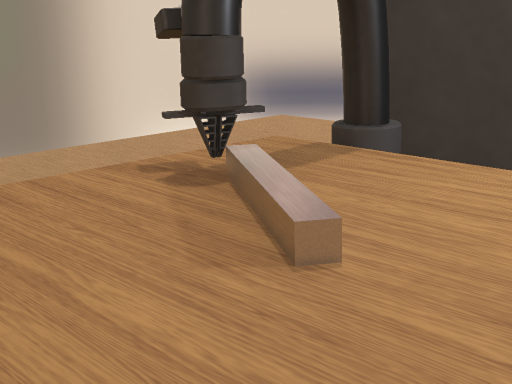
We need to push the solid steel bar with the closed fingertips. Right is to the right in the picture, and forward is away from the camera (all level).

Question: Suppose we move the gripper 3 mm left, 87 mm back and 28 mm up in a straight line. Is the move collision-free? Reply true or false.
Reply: true
